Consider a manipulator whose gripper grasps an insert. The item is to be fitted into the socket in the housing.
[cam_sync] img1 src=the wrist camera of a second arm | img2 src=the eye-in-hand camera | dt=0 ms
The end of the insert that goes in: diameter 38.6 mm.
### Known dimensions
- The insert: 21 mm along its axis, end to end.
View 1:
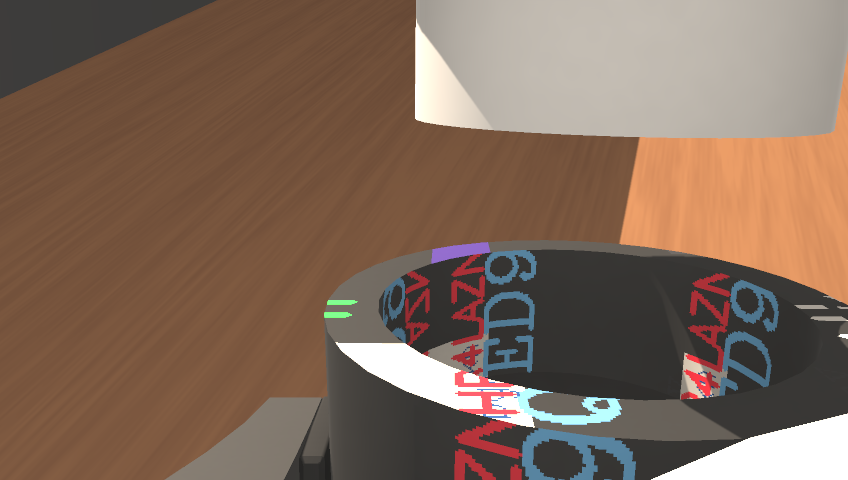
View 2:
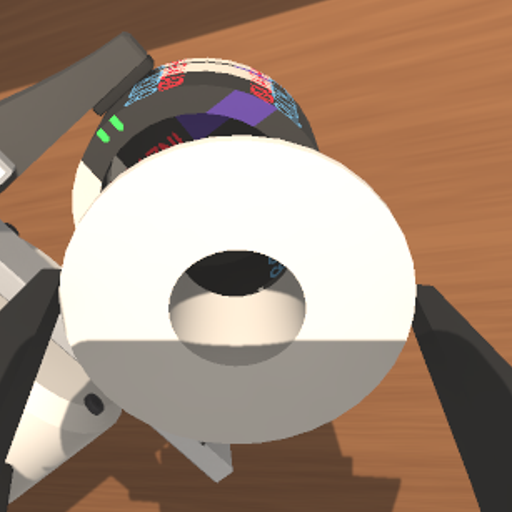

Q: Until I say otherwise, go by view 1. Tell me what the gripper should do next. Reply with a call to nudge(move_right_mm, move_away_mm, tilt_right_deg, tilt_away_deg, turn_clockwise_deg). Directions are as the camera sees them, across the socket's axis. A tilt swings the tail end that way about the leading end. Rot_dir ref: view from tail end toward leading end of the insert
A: nudge(-1.2, -6.4, -1, 0, 0)
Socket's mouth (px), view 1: [583, 301]
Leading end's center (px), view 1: [607, 120]
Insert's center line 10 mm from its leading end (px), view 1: [616, 15]
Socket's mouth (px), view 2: [202, 214]
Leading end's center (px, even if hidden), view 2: [235, 246]
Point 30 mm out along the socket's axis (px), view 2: [195, 291]
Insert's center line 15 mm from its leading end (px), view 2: [236, 290]
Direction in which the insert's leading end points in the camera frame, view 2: [0.00, -0.50, 0.86]
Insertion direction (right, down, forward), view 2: [0.01, -0.49, 0.87]
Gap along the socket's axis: 17 mm
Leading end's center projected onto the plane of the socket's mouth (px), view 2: [234, 207]
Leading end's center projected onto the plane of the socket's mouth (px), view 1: [597, 283]
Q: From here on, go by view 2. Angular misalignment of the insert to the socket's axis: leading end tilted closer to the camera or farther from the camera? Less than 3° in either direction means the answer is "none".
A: none
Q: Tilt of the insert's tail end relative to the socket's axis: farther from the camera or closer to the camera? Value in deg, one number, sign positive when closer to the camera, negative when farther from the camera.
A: -1
